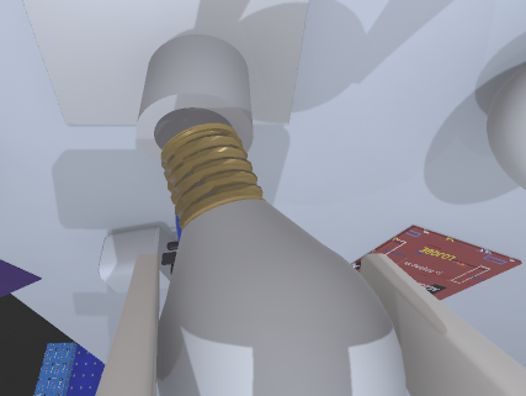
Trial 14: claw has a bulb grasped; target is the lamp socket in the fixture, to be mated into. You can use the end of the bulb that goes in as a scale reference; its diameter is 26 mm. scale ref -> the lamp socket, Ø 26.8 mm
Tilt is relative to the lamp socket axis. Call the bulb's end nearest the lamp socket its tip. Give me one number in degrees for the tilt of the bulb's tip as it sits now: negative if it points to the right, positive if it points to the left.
+19°
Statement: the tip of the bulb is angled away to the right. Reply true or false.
false
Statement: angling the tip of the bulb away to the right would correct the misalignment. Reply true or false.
true
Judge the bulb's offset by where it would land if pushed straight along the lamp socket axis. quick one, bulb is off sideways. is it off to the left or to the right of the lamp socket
to the right
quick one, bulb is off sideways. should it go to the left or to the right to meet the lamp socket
to the left
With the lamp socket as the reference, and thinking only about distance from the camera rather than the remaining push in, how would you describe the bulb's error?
Closer to the camera than the target
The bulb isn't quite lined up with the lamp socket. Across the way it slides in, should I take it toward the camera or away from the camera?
away
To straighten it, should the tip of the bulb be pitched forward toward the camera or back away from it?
The tip should be pitched back away from the camera.
